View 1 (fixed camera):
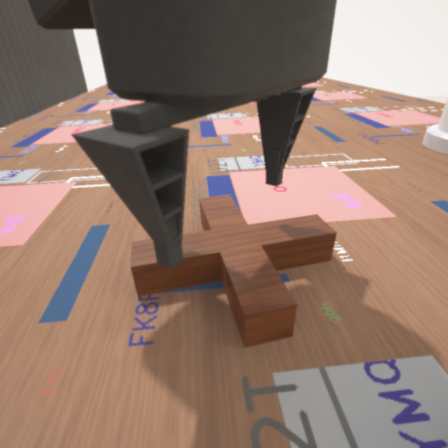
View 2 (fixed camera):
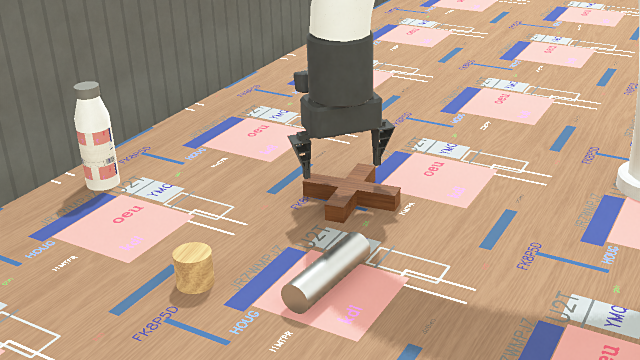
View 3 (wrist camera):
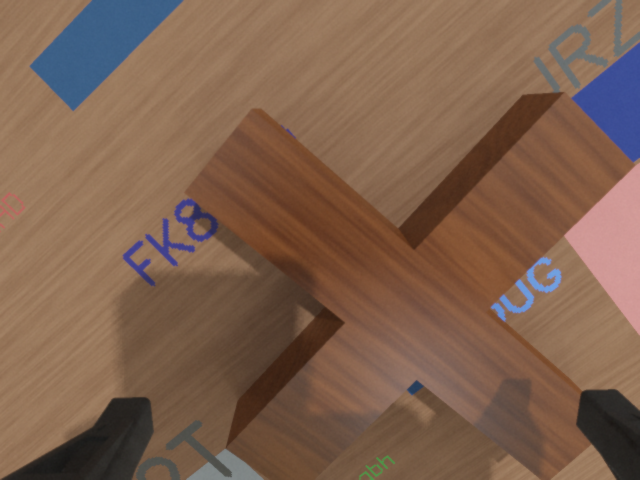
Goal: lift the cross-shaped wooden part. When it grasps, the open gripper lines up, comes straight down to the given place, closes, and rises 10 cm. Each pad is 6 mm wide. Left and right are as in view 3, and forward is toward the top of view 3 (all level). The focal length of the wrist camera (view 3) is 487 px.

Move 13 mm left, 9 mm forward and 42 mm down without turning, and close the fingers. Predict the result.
A finger hits the cross-shaped wooden part on the way in.

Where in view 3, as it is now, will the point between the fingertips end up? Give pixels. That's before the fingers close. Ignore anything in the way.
(301, 289)

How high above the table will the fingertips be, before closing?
4 mm

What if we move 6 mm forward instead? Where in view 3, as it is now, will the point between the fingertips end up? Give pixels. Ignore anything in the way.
(367, 385)

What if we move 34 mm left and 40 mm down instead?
(226, 324)

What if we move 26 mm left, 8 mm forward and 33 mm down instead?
(251, 308)

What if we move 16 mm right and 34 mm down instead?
(414, 332)

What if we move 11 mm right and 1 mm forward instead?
(424, 408)
